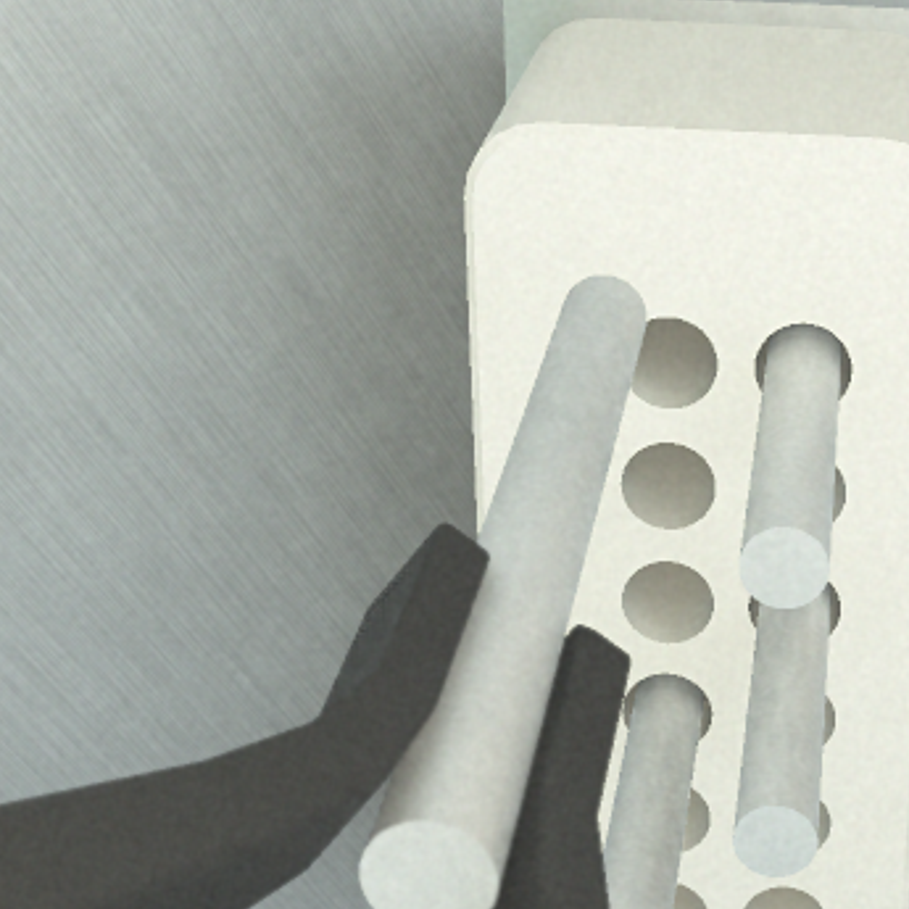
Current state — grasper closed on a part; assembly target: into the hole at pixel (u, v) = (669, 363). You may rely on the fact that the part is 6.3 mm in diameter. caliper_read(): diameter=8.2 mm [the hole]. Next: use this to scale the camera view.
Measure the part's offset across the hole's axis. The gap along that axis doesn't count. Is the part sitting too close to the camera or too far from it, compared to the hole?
Too close
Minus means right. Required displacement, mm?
-6 mm
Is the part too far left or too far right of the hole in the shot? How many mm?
Left, 6 mm
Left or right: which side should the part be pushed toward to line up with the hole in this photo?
right
